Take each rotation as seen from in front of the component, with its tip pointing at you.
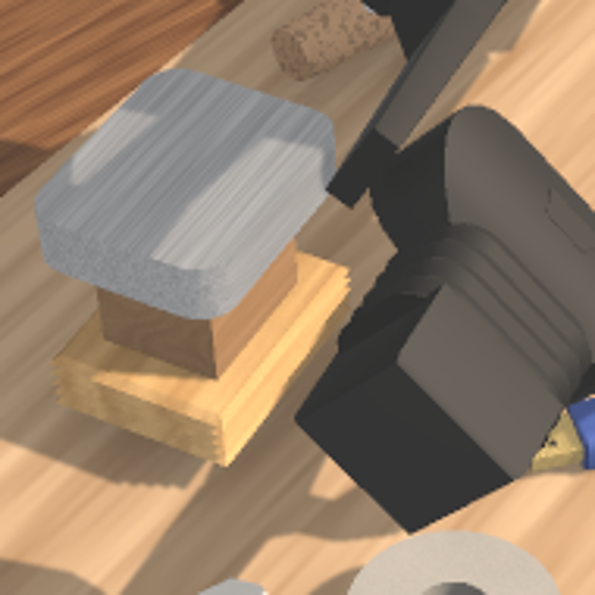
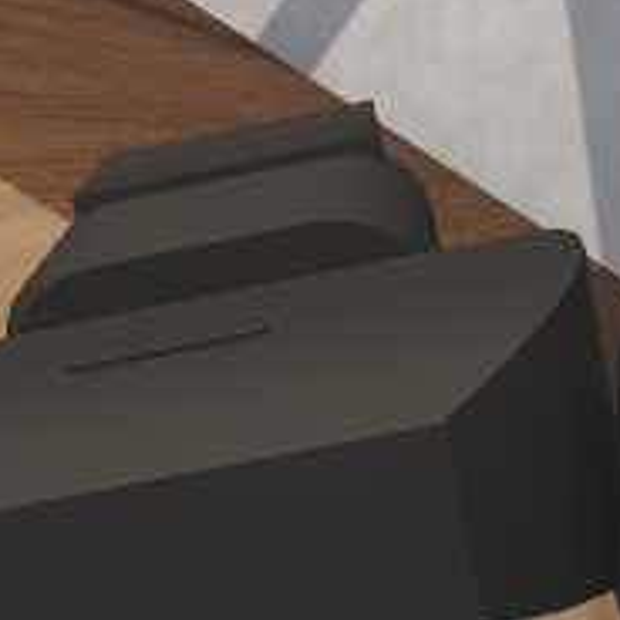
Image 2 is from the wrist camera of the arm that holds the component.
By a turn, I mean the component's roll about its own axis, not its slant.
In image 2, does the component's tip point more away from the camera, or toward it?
away
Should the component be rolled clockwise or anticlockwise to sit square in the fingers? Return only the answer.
anticlockwise
